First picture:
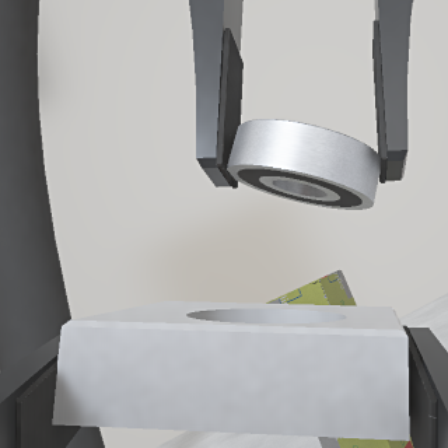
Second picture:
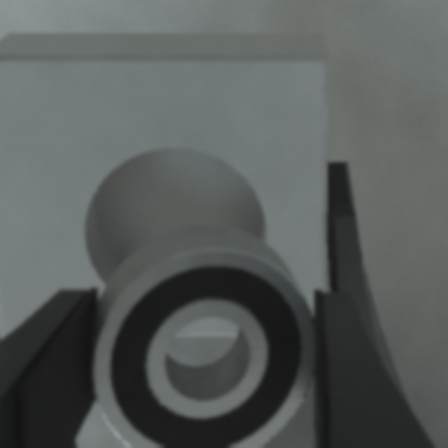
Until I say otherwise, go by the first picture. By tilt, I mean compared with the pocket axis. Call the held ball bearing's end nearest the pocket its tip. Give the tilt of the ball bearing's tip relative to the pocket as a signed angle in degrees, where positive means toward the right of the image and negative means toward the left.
-12°

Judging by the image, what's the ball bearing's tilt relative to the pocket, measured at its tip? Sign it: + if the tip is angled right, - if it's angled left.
-12°

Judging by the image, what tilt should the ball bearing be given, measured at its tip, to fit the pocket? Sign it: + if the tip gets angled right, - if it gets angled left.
12°

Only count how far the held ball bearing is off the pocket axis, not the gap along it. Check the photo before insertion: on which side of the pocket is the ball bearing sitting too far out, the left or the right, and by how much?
The right, 6 mm

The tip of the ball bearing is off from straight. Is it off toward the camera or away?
toward

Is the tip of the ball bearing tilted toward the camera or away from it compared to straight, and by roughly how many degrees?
Toward the camera, 5°

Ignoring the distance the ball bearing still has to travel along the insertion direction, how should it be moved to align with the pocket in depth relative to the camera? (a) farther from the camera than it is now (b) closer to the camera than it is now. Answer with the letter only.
a

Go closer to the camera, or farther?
Farther.
